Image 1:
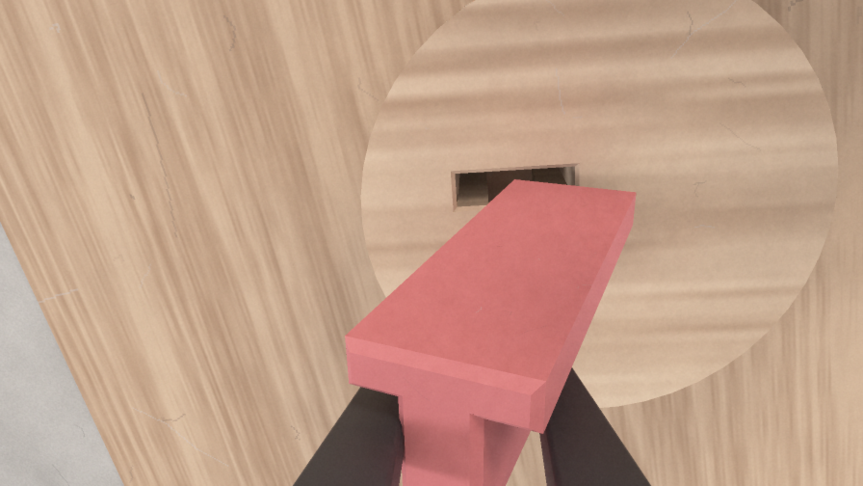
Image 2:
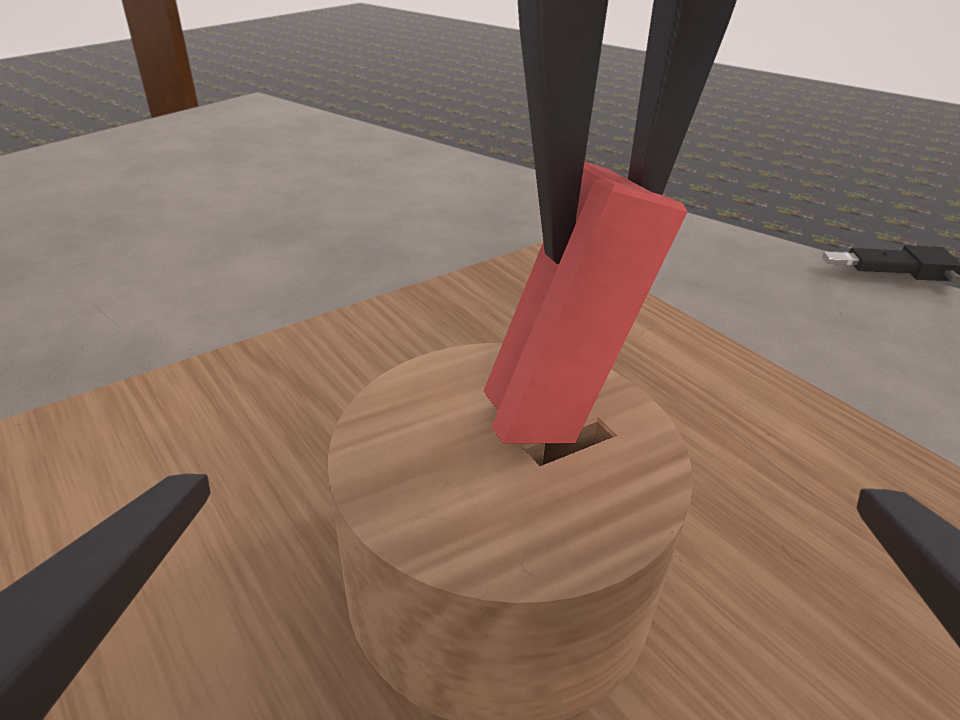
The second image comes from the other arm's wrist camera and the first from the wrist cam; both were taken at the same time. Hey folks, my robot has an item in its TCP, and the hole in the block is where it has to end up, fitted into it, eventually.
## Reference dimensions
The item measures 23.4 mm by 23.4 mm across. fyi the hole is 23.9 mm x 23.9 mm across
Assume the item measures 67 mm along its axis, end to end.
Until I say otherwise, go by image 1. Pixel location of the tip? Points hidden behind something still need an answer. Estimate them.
(570, 239)
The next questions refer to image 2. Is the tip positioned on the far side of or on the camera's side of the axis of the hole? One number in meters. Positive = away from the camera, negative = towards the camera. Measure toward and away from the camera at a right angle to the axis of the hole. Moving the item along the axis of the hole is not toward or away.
-0.0048
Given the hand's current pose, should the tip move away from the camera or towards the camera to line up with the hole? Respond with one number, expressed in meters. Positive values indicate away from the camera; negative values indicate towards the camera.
0.0048
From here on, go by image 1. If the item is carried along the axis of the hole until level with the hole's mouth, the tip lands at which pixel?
(568, 233)
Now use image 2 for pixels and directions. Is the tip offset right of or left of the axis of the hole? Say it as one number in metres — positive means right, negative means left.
-0.0096
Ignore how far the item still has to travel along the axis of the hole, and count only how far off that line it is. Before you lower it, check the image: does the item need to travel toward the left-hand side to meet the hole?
No
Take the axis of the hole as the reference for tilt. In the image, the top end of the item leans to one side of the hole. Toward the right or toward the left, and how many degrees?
Toward the right, 16°
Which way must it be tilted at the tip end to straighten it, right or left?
right
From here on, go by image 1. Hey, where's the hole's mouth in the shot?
(516, 227)
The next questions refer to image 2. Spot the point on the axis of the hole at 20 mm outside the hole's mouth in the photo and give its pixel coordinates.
(559, 364)
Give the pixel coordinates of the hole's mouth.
(552, 422)
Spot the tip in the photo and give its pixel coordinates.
(517, 419)
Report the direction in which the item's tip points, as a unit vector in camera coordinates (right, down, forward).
[-0.33, 0.85, 0.41]
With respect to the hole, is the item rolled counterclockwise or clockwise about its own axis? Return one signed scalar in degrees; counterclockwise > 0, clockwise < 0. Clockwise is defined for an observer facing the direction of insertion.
-4
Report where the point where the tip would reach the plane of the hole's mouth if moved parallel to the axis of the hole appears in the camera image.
(516, 429)
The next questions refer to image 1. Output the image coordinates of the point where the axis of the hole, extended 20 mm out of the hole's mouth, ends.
(523, 265)
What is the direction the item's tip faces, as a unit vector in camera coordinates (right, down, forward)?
[0.41, -0.36, 0.84]
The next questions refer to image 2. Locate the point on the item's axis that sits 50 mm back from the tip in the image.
(591, 248)
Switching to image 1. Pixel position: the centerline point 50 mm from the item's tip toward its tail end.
(487, 371)
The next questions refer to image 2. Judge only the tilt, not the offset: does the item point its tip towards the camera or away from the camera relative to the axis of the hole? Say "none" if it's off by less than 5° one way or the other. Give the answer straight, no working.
Towards
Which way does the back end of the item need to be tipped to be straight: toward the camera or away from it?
The back end needs to be tipped toward the camera.
